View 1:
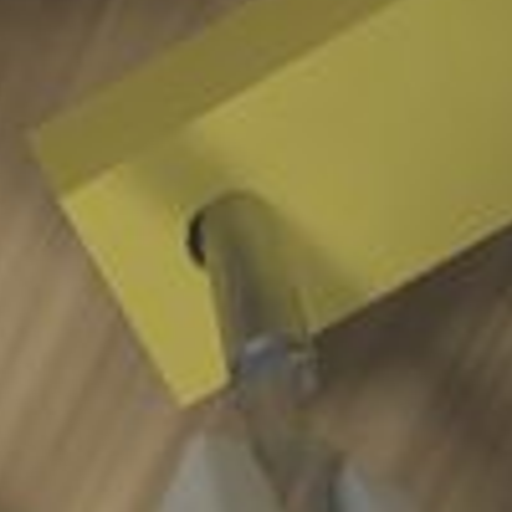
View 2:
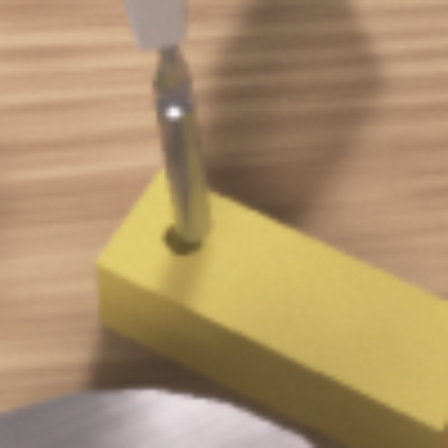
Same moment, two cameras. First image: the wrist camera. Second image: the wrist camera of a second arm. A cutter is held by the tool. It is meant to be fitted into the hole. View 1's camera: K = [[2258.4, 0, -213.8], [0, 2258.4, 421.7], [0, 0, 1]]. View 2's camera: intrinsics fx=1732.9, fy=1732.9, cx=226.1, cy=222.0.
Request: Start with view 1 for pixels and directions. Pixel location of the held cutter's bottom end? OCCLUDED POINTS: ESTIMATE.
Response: (237, 223)

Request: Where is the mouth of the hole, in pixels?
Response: (227, 239)

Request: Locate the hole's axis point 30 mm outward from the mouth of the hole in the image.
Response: (321, 375)

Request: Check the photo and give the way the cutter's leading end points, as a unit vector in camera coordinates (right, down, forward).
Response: [0.10, -0.42, 0.90]

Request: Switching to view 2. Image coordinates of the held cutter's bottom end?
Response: (194, 229)

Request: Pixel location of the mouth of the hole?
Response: (183, 237)

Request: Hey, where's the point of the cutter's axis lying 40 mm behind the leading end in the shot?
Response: (167, 56)

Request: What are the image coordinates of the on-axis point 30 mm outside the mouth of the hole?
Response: (182, 127)

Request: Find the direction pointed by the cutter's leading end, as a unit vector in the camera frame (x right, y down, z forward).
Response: [0.08, 0.64, 0.76]

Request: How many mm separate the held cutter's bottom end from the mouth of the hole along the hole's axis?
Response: 1.5 mm

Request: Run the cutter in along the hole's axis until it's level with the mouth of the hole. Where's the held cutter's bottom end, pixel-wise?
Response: (194, 234)

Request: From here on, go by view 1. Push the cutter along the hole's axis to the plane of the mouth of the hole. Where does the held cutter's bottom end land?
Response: (233, 217)

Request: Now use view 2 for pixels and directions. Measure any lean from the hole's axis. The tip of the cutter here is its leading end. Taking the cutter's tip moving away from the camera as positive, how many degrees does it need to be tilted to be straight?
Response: 6.0°

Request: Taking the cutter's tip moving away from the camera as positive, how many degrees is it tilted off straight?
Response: -6.0°

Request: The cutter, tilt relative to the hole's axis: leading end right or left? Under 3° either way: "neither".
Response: right

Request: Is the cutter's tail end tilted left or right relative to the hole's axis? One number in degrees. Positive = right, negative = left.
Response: -5.6

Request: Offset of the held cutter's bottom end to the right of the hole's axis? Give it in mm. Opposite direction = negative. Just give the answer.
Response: 1.8

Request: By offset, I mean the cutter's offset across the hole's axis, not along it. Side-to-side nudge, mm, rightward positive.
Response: -1.8 mm

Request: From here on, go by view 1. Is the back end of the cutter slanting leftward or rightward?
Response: It slants leftward.

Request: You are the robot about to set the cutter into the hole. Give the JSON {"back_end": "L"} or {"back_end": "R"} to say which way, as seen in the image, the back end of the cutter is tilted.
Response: {"back_end": "L"}

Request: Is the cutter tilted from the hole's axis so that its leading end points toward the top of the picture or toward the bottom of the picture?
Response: up

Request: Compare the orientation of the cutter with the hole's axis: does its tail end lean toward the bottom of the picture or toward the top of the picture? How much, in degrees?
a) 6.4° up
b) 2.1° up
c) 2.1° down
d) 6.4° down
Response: c
